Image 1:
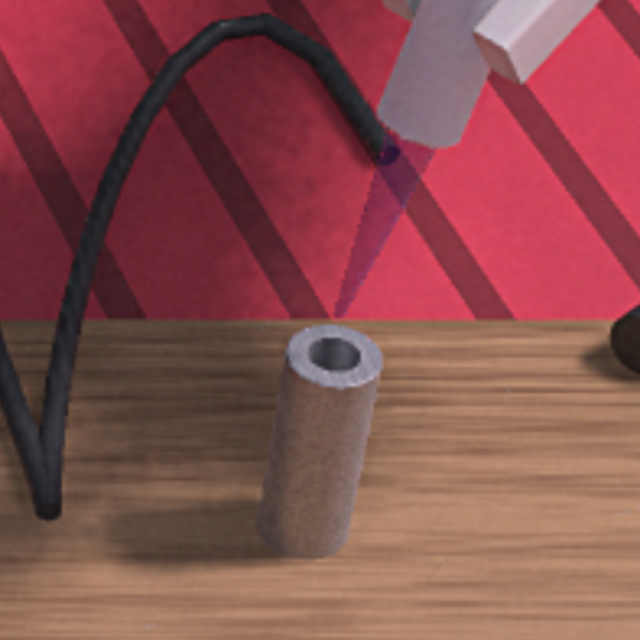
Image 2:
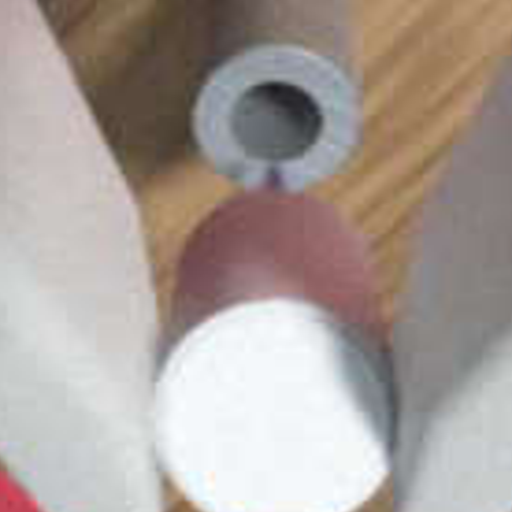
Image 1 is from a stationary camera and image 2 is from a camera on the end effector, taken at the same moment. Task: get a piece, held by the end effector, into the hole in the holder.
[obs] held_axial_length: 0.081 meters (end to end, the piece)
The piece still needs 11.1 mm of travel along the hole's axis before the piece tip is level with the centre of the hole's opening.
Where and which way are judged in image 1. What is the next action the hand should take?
Tilt the piece's back end 11.3 degrees left and 14.6 degrees to the near side, pivoting on its tip. Move the piece 0.6 mm right. Then slide it straight in.
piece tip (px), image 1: (338, 316)
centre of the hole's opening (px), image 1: (334, 354)
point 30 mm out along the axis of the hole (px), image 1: (354, 245)
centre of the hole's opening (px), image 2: (275, 122)
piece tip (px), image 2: (272, 173)
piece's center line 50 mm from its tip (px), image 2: (274, 297)
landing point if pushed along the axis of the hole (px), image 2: (273, 127)
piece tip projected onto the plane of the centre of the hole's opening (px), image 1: (331, 355)
